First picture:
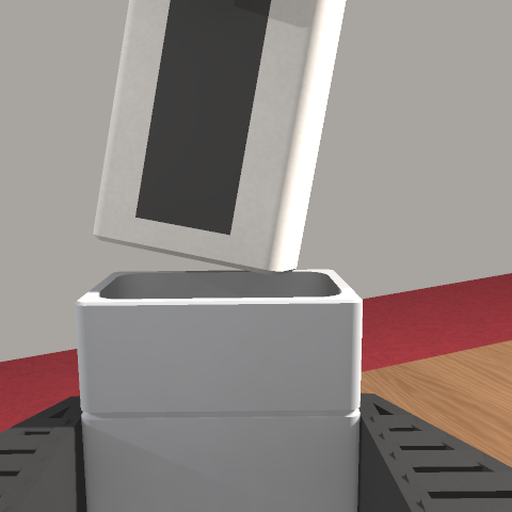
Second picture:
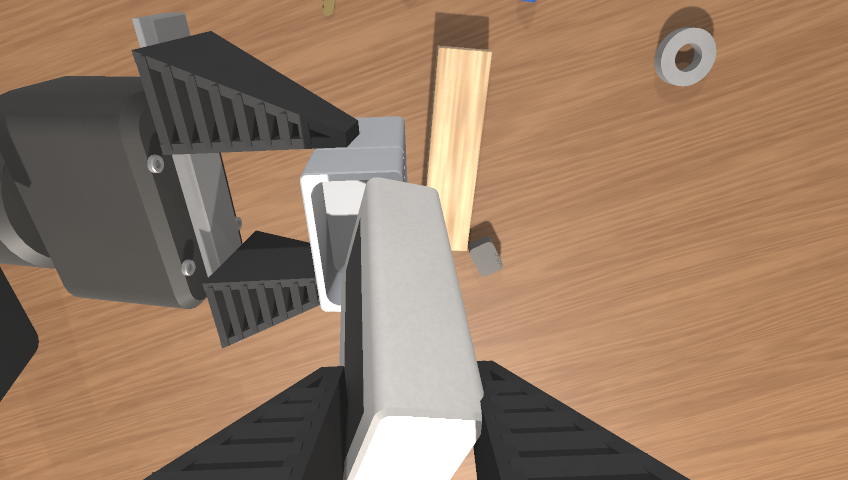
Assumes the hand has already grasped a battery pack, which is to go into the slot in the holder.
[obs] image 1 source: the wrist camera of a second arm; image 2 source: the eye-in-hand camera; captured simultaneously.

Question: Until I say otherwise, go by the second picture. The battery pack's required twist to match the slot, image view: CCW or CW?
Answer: CCW

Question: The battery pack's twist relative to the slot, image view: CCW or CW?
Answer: CW

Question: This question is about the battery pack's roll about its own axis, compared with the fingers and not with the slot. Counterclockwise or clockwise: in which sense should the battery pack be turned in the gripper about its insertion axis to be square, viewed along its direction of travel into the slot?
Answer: Counterclockwise

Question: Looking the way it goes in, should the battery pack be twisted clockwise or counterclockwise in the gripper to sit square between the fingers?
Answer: It should be twisted counterclockwise in the gripper.

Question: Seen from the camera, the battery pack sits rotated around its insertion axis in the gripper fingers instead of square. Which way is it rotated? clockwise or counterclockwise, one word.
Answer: clockwise

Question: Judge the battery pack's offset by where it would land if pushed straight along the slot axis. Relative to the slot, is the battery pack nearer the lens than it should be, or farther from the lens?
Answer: Nearer

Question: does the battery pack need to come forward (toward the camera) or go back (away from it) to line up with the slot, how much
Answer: back, 6.1 mm

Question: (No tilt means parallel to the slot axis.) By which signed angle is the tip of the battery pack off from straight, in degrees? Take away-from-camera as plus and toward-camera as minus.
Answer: -10°

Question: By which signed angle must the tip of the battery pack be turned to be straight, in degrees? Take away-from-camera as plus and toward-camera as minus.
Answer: +10°

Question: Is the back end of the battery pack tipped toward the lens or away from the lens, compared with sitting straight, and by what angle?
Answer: Away from the lens, 10°

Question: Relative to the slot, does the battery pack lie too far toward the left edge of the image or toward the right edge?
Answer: It lies too far toward the right edge.

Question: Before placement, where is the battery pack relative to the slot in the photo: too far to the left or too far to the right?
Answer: It's too far to the right.

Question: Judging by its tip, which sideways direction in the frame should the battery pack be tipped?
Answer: Right
